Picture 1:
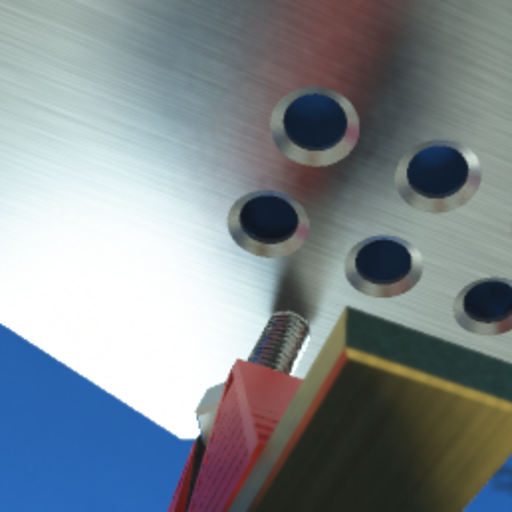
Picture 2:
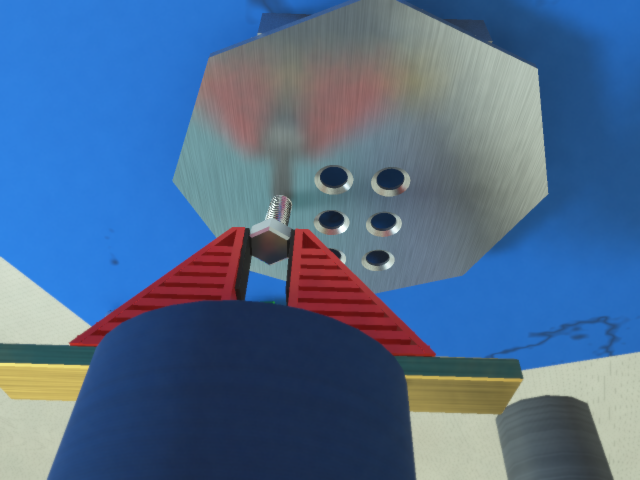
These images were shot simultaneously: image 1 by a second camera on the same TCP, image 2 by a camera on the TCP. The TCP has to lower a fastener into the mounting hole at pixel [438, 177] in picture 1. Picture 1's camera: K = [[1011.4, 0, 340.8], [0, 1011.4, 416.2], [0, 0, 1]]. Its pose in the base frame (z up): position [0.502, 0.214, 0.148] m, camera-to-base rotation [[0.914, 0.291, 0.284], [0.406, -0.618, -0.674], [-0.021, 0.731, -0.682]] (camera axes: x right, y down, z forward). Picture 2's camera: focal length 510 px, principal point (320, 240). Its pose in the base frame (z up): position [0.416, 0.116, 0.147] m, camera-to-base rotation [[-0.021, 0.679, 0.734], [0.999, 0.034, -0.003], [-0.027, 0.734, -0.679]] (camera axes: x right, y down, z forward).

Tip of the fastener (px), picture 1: (290, 327)
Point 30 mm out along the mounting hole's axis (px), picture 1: (448, 306)
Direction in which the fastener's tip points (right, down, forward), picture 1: [0.28, -0.66, 0.70]
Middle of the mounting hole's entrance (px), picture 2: (383, 224)
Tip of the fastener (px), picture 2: (281, 204)
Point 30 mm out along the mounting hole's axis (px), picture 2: (389, 290)
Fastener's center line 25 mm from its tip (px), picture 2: (270, 242)
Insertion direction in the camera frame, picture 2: [0.03, -0.73, 0.68]
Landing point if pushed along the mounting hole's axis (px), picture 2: (281, 202)
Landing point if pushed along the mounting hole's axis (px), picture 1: (290, 323)
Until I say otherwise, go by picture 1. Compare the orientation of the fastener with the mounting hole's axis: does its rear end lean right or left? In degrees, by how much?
Left, 15 degrees
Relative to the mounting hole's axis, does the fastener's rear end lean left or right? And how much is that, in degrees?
Left, 15 degrees
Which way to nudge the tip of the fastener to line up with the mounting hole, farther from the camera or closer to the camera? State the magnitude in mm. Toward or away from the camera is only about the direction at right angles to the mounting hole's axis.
Closer, 30.1 mm
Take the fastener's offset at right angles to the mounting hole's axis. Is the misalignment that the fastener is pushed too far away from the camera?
Yes
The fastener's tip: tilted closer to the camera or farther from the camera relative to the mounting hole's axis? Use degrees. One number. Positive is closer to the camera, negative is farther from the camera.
-4
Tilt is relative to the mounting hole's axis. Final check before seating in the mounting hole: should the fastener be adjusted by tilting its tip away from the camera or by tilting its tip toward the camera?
It should be adjusted by tilting its tip 4° toward the camera.
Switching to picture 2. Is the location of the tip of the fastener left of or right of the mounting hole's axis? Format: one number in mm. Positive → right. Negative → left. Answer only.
-36.8
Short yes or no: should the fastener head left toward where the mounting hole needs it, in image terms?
No
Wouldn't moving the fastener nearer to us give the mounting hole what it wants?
No
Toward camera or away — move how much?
10.5 mm away from the camera.
